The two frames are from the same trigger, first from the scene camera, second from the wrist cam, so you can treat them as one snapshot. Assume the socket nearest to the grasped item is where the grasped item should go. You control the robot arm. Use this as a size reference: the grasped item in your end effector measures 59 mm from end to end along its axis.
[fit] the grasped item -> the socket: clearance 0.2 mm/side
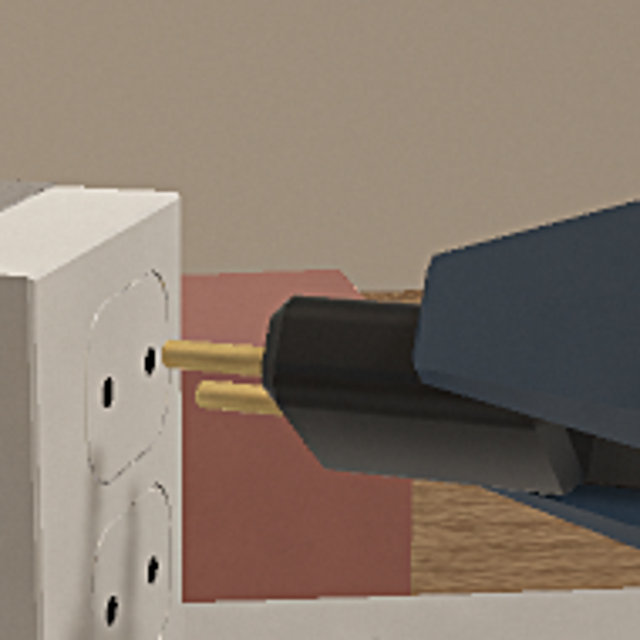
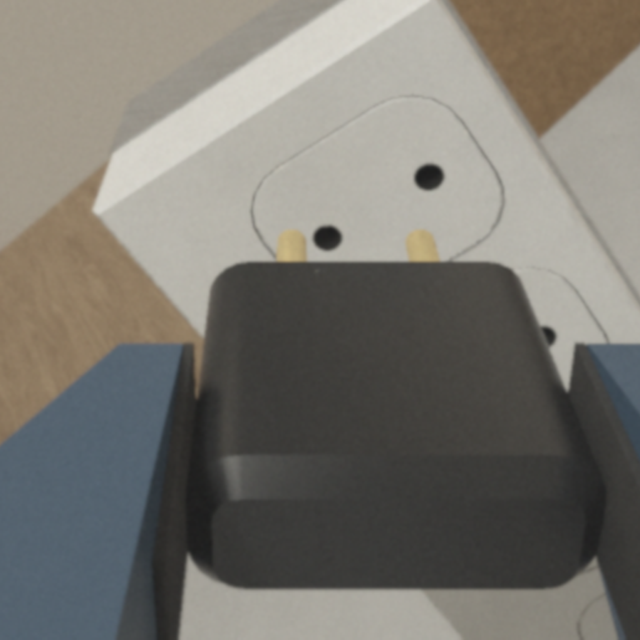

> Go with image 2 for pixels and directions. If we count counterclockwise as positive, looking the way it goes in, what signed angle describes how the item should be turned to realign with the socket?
35°

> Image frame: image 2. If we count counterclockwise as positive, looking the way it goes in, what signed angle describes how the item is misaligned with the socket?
-35°

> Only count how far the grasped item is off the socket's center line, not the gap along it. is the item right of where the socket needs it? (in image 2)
no
